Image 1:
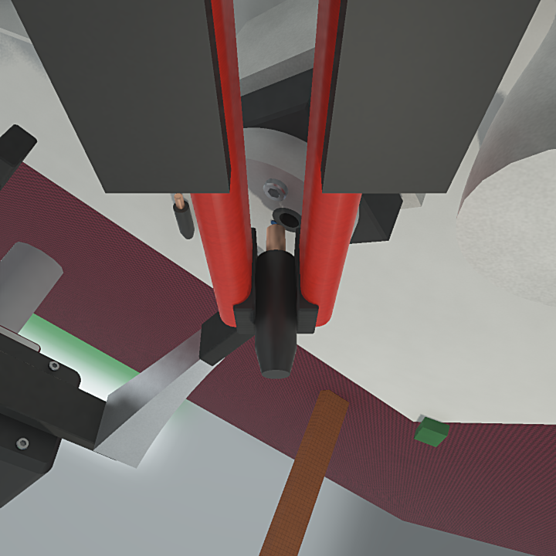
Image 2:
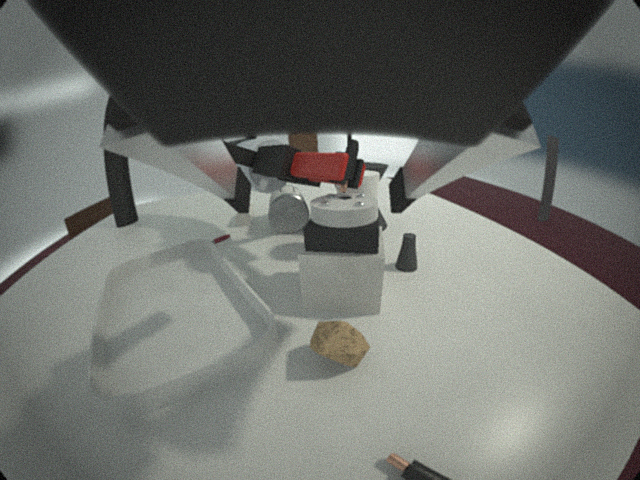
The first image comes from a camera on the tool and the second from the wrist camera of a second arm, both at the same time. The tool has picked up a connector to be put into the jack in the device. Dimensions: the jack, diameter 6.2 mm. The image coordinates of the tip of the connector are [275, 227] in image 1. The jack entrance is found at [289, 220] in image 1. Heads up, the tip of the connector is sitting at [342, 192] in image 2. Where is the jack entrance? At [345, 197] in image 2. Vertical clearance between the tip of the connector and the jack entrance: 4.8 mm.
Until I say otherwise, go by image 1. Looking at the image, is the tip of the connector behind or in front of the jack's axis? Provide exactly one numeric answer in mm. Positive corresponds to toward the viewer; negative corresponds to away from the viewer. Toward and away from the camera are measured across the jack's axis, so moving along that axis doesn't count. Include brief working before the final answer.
Image 1: tip at [275, 227], jack at [289, 220]
Image 2: tip at [342, 192], jack at [345, 197]
Let g be the gap along the axis, d the offset away from image 1's camera, and s the offset to the right in image 1
s ≈ -2.5 mm
In image 1 it looks 3.6 mm out along the axis: 0.82 g + 0.57 d + 0.01 s = 3.6
In image 2 it looks 4.4 mm out along the axis: 0.97 g - 0.2 d + 0.13 s = 4.4
Solving: g = 4.8 mm, d = -0.5 mm
=> 0.5

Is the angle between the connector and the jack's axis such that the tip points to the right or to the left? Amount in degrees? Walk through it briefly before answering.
Tip at [275, 227]
30 mm back along its center line: [275, 322]
If it were straight, that would be at [231, 314]
The difference has a component of 43.2 px to the right
At about 3.87 px/mm, that's 43.2 / 3.87 = 11.2 mm
Its tail end leans asin(11.2 / 30) = 22° that way, so its tip points to the left
=> Left, 22°
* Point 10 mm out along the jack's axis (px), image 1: [276, 246]
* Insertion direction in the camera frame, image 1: [0.38, -0.80, 0.45]
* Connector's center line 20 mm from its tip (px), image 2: [348, 168]
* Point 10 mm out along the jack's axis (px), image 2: [345, 185]
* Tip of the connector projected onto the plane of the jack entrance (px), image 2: [342, 198]
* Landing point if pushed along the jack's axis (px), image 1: [282, 215]

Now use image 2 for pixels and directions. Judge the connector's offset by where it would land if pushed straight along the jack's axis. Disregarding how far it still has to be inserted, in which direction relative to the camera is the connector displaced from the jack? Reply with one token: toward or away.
toward
